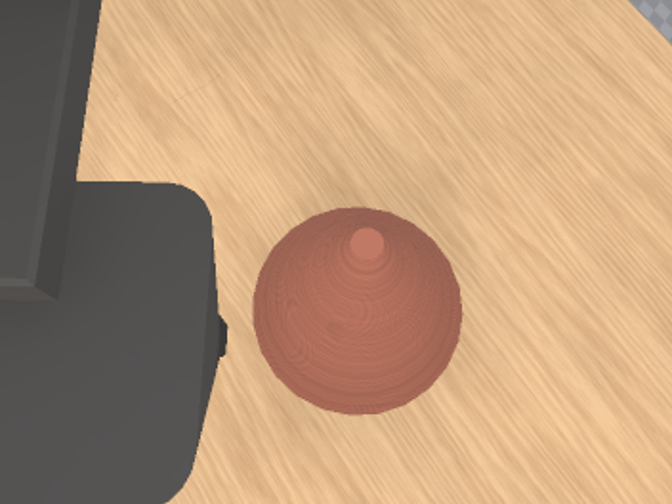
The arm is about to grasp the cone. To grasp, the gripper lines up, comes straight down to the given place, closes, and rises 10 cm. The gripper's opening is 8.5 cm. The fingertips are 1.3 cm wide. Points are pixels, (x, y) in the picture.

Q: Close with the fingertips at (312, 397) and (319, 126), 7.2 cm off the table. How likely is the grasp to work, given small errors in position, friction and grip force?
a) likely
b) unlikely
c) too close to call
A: b
